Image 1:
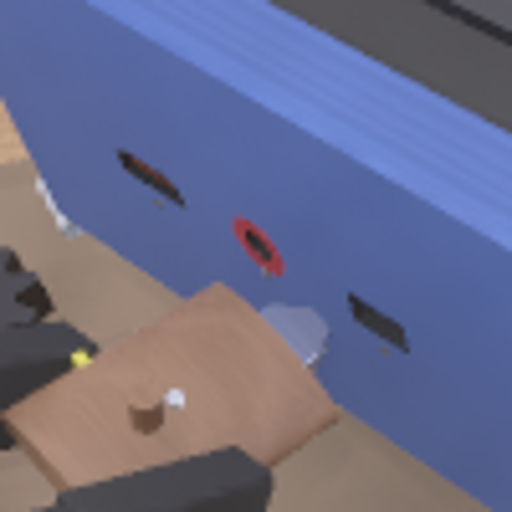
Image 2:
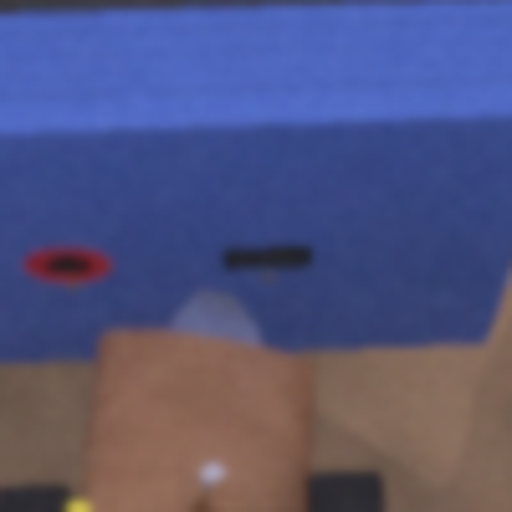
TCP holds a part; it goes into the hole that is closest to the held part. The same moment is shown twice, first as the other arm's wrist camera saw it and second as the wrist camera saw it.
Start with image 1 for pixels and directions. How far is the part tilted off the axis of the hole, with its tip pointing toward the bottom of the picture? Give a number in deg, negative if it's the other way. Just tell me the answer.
+6
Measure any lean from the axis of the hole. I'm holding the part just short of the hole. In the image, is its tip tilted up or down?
Down
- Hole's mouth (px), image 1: (378, 323)
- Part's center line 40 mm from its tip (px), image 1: (80, 481)
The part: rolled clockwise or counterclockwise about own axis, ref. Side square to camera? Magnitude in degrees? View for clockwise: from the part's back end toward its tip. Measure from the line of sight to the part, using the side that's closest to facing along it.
Unclear from this view: probably between 14° counterclockwise and 47° counterclockwise. A closer look or another angle would help.
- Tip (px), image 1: (320, 322)
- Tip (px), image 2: (214, 296)
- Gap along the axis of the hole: 5.0 mm
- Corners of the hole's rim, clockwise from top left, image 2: (222, 248), (313, 245), (312, 267), (224, 270)
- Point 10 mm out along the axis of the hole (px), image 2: (271, 331)
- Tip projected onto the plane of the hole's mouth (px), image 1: (344, 301)
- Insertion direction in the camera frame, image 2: [-0.05, -0.86, 0.50]
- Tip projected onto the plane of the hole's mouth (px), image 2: (213, 260)
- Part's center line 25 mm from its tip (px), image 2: (198, 490)
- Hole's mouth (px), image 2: (268, 258)
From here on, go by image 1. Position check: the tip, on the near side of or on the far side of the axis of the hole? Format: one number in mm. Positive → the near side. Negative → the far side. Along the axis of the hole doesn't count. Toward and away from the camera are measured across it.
-4.2
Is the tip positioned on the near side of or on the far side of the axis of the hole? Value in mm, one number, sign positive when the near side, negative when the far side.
-4.2
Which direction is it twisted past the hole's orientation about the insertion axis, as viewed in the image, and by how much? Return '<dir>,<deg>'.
clockwise,19
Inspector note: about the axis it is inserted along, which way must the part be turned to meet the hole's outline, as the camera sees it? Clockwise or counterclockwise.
counterclockwise
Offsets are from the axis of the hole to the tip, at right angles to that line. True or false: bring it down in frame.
True
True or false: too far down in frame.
False
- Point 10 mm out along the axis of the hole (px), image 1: (329, 365)
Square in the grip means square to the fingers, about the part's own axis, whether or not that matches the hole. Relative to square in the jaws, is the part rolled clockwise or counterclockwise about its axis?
Clockwise
